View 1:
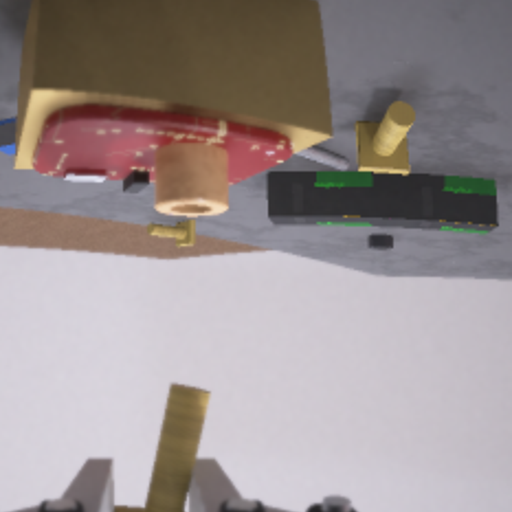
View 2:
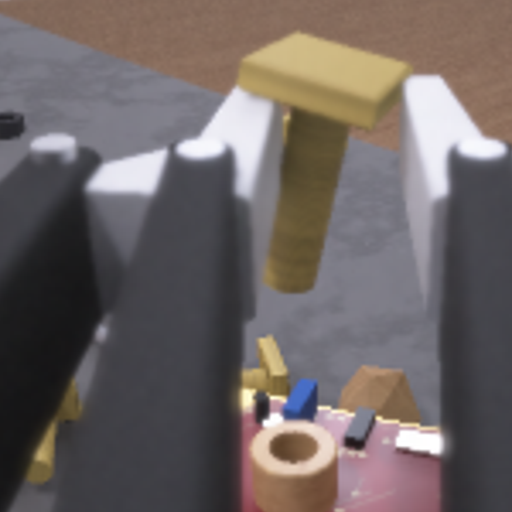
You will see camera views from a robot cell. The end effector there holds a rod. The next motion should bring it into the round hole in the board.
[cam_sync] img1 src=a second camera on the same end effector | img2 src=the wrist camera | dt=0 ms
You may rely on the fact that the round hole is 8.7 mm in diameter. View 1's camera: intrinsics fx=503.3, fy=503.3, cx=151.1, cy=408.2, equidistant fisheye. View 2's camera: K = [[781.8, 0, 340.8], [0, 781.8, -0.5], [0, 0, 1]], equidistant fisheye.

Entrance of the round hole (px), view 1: (191, 209)
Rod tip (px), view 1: (190, 388)
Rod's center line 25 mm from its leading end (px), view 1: (165, 502)
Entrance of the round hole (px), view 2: (293, 446)
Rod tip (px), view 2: (287, 278)
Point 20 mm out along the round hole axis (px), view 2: (290, 359)
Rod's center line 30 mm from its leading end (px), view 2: (326, 93)
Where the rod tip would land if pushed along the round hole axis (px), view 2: (294, 456)
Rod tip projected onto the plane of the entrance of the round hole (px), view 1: (191, 206)
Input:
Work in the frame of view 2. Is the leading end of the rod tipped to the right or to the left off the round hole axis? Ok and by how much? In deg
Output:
Left, 11°
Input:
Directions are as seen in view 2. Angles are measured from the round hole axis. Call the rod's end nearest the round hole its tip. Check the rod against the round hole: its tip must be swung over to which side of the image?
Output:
Right
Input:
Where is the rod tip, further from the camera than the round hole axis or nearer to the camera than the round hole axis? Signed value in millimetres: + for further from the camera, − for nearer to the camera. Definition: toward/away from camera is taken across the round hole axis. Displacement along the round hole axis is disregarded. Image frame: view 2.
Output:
-2.6
